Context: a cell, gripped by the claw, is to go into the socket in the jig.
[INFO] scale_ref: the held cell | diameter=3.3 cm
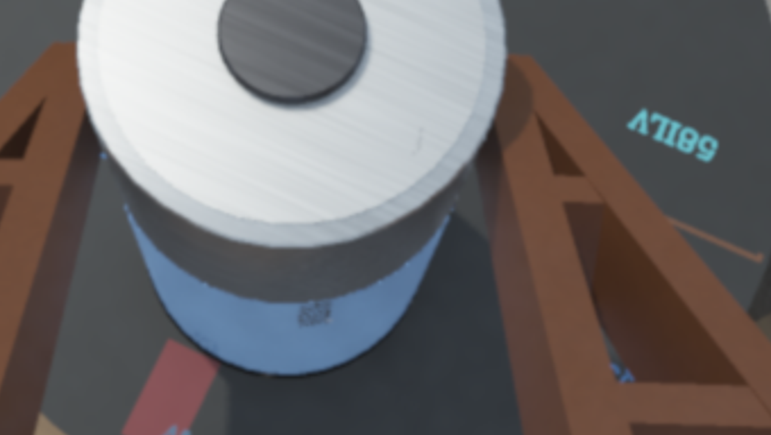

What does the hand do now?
It's lined up and straight, so guide it straight in.
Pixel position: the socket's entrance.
(285,236)
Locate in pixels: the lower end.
(286,232)
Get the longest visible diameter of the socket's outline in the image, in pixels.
281 px
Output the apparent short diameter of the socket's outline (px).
273 px
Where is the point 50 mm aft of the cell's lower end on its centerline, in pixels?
(290,85)
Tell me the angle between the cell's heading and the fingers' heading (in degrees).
49 degrees
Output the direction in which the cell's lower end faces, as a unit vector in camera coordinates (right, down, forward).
[0.00, 0.36, 0.93]
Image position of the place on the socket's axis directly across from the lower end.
(285,233)
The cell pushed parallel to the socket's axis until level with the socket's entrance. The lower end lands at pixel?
(285,236)
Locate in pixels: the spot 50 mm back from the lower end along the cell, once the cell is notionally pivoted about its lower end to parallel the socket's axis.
(290,88)
